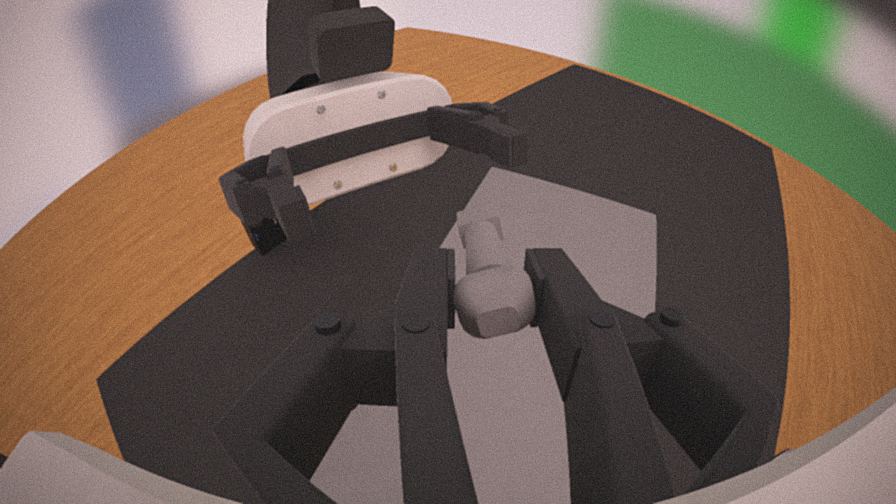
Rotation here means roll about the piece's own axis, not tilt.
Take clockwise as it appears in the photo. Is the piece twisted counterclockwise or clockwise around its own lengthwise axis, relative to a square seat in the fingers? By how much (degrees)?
Counterclockwise, 16 degrees
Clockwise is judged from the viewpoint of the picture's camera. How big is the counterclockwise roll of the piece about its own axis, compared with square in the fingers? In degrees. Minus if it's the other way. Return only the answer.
16
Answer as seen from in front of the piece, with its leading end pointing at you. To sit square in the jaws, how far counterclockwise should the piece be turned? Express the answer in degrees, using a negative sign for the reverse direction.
16
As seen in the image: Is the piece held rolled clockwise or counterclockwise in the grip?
Counterclockwise
